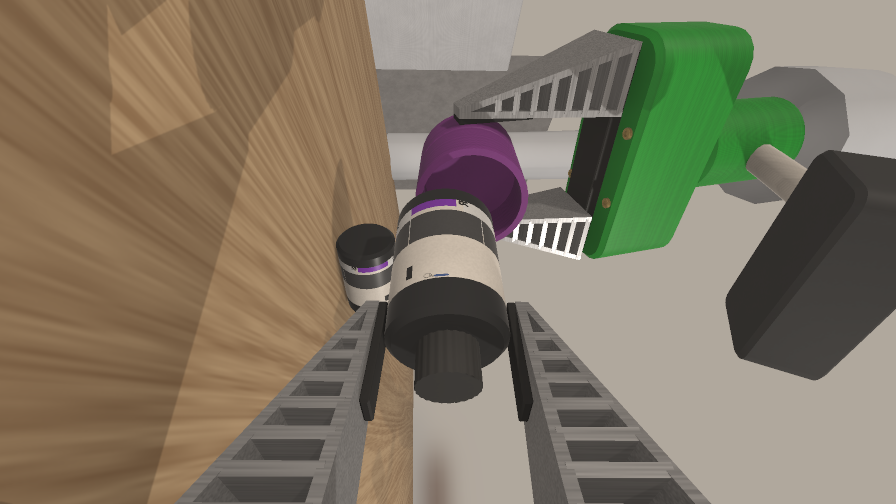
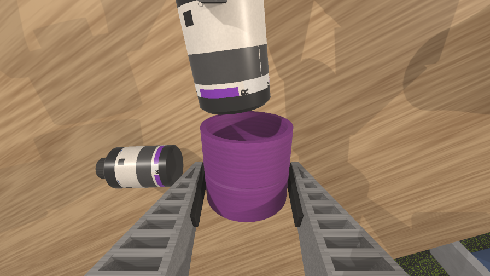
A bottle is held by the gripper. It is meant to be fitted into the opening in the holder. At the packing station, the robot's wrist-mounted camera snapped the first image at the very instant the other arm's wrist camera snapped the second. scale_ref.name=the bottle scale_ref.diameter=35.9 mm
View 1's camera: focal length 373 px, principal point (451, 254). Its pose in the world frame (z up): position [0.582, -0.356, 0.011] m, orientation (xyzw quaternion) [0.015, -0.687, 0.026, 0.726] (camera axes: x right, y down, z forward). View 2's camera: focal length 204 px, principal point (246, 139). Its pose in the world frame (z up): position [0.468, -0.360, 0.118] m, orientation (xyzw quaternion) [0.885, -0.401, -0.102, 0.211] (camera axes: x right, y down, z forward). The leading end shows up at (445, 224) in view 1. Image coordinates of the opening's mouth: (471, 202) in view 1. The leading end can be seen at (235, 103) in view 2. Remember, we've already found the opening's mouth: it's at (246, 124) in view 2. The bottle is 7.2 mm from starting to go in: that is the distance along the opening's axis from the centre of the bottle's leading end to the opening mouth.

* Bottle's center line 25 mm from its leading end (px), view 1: (446, 272)
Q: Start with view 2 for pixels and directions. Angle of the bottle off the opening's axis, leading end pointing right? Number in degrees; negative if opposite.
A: +7.0
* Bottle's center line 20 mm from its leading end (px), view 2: (229, 62)
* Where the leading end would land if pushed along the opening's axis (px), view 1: (445, 214)
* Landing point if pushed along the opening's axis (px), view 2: (236, 117)
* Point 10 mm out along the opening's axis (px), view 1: (472, 216)
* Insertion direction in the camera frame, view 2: [0.00, 0.91, 0.41]
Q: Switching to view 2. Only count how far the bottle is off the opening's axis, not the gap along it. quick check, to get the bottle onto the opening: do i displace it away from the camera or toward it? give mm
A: toward the camera, 10.4 mm
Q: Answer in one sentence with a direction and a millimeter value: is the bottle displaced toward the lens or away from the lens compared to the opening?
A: It is displaced 10.4 mm away from the lens.
